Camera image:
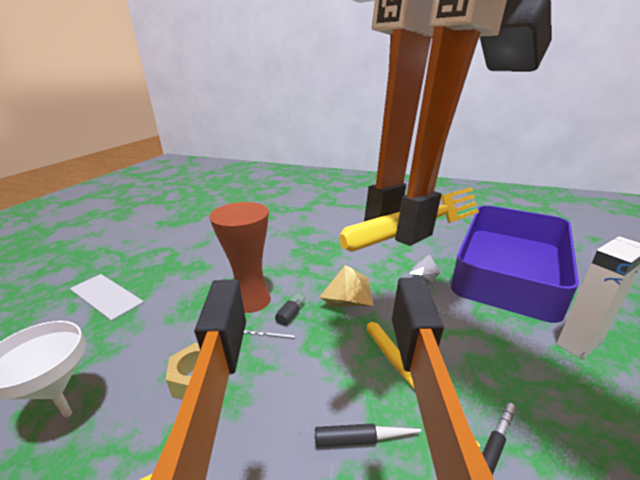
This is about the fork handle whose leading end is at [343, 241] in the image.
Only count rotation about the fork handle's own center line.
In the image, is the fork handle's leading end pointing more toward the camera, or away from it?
toward
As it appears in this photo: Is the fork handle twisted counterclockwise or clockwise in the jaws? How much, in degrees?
counterclockwise, 30 deg
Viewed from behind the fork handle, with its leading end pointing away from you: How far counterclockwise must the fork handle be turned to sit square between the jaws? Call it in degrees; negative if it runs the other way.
+30
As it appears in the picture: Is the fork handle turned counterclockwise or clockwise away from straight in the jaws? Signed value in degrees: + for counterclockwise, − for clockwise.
+30
